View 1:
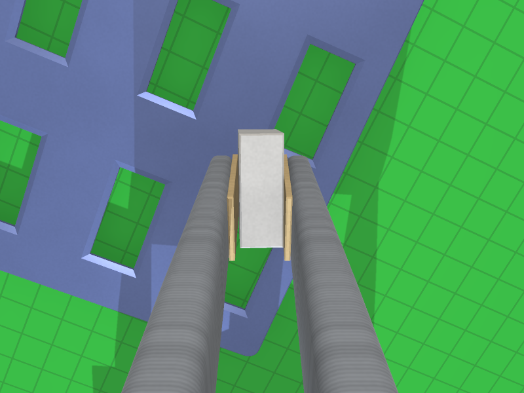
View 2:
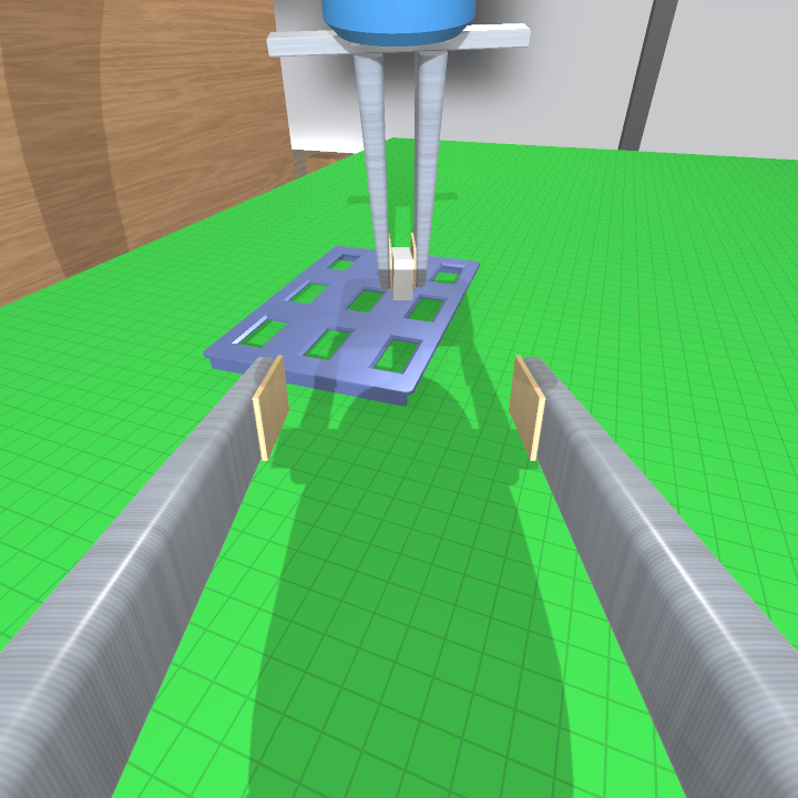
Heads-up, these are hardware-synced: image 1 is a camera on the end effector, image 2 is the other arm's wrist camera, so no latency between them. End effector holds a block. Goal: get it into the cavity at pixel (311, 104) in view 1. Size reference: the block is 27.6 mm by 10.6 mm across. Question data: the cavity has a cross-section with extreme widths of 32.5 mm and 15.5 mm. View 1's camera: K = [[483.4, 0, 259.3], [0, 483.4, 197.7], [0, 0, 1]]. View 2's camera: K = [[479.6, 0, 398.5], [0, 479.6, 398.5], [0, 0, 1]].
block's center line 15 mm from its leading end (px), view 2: (401, 266)

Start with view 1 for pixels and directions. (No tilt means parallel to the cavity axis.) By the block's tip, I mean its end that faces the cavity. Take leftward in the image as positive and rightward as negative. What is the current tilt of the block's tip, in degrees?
2°

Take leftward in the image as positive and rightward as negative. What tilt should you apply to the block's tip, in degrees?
-2°

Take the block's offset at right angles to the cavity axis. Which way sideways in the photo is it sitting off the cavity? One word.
left

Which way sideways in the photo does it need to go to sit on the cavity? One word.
right
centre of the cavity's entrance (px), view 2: (426, 307)
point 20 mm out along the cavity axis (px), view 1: (321, 110)
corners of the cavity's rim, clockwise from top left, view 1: (310, 43), (356, 63), (313, 160), (268, 142)
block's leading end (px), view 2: (400, 292)
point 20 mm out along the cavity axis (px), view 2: (427, 277)

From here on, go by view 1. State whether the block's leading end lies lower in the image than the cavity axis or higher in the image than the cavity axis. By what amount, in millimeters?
lower, 19.1 mm

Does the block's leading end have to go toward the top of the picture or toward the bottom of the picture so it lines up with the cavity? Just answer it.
up
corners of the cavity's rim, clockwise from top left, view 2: (421, 295), (444, 298), (431, 320), (406, 317)
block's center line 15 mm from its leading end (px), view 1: (260, 187)

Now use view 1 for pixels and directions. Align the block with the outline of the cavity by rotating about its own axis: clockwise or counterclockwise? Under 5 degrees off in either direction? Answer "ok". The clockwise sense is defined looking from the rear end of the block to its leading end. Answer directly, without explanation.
clockwise

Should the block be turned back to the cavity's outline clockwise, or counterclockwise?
clockwise
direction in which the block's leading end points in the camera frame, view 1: [-0.06, -0.18, 0.98]
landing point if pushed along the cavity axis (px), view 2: (401, 322)
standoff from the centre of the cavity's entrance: 19.4 mm

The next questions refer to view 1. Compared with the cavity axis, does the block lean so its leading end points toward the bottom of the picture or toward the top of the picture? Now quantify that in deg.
down, 5 degrees

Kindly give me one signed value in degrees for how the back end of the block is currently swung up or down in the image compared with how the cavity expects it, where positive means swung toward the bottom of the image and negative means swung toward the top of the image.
-5°
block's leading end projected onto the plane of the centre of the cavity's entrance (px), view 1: (256, 164)
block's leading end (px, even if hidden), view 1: (257, 178)
